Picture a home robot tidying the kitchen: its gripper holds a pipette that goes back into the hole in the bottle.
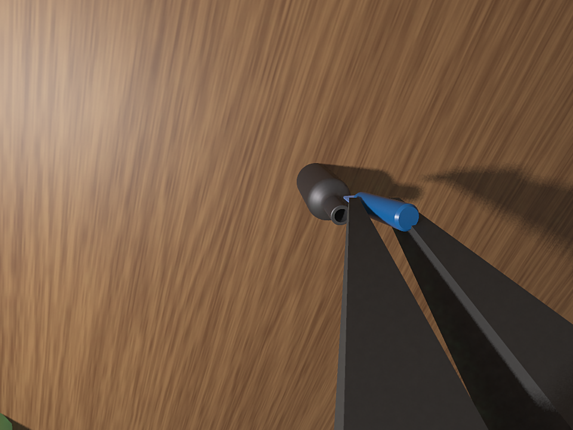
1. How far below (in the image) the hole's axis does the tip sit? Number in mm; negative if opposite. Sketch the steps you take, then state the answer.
Tip at (344, 197), hole at (341, 215)
Gap along the axis ≈ 2.0 mm
Pushed straight in, it lands at (343, 196)
Its miss has a component of 19.4 px up in the image
Scale that way ≈ 1.69 px/mm
Offset = 19.4 / 1.69 = 11.5 mm
So: -11.5
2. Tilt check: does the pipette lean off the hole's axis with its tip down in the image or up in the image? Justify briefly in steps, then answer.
Tip at (344, 197)
50 mm back along its center line: (404, 216)
If it were straight, that would be at (383, 237)
The difference has a component of 19.0 px up in the image
At about 2.42 px/mm, that's 19.0 / 2.42 = 7.9 mm
Its tail end leans asin(7.9 / 50) = 9° that way, so its tip points down in the image
So: down
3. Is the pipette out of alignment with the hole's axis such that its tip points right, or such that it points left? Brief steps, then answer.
Tip at (344, 197)
50 mm back along its center line: (404, 216)
If it were straight, that would be at (383, 237)
The difference has a component of 19.8 px right
At about 2.51 px/mm, that's 19.8 / 2.51 = 7.9 mm
Its tail end leans asin(7.9 / 50) = 9° that way, so its tip points left
So: left
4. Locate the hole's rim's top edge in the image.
(342, 208)
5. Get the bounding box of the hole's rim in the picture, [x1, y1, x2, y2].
[334, 208, 348, 222]
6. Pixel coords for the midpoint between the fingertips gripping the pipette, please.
(371, 204)
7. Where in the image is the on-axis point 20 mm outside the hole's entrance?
(353, 230)
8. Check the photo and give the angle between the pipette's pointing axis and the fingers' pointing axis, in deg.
25°
